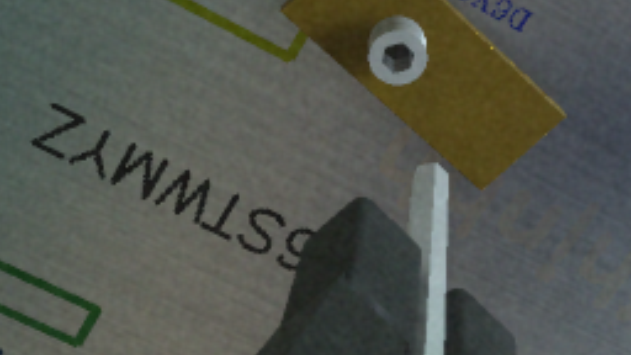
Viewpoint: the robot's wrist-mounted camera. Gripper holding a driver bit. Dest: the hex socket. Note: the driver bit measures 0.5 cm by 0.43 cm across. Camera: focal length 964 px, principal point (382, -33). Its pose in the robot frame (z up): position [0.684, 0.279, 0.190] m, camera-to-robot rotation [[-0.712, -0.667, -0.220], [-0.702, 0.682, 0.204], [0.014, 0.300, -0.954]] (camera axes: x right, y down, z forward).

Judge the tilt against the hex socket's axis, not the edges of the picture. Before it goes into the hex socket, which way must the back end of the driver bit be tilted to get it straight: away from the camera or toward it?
The back end must be tilted 3° away from the camera.
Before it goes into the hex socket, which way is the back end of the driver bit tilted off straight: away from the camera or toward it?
The back end is tilted 3° toward the camera.
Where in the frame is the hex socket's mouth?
(398, 58)
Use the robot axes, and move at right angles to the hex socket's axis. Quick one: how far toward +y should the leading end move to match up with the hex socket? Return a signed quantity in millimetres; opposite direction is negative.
0.1
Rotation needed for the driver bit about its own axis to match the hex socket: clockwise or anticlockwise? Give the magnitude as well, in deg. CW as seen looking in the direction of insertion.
anticlockwise, 1°
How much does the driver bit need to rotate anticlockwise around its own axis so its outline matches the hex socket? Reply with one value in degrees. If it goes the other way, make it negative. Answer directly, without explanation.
1
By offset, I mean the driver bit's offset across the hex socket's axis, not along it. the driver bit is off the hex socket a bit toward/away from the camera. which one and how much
away, 3.5 mm
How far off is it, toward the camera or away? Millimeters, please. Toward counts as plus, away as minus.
-3.5 mm
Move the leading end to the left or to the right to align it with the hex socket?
left
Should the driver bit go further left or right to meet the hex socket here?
left
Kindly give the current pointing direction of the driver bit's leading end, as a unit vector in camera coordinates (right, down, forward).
[0.08, -0.26, 0.96]
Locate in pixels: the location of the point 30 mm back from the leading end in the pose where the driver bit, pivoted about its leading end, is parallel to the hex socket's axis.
(448, 321)
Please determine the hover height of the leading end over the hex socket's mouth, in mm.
33.8 mm
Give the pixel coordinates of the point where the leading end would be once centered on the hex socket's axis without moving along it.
(405, 156)
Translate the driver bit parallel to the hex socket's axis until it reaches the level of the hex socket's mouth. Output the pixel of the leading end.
(418, 75)
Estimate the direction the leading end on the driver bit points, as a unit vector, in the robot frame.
[-0.09, -0.04, -1.00]
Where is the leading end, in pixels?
(430, 177)
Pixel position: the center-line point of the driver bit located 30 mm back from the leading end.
(421, 312)
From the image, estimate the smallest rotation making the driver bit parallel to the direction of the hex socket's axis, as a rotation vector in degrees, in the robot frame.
[2, -5, 0]
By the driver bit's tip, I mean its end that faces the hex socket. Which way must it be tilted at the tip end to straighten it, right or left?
left
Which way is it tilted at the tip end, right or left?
right
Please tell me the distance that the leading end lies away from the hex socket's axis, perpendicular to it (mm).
4.7 mm
